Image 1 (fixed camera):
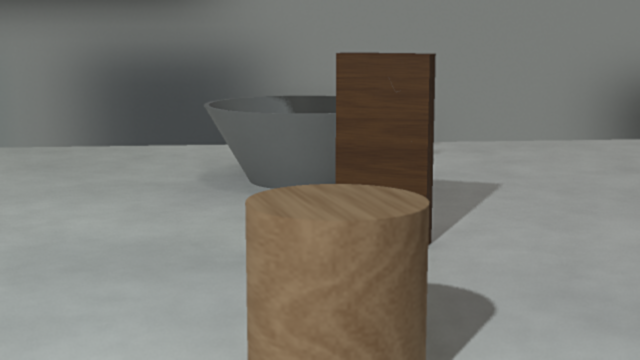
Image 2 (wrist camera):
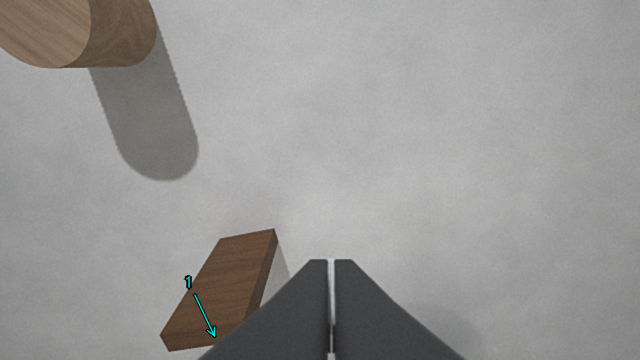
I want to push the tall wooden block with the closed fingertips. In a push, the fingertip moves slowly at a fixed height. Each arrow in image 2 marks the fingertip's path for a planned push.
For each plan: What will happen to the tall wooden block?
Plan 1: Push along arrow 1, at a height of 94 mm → It starts to tip over.
